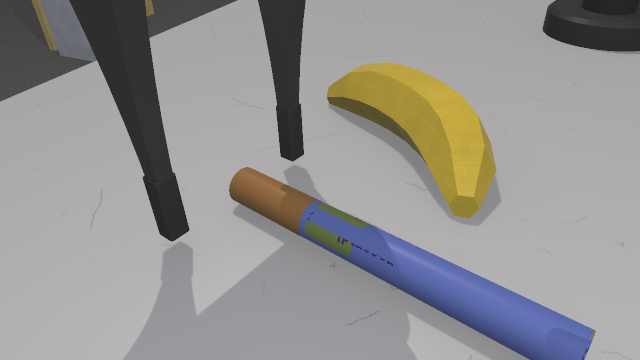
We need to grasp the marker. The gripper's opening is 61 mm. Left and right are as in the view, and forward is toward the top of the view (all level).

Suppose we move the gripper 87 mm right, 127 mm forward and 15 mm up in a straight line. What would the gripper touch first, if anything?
The marker
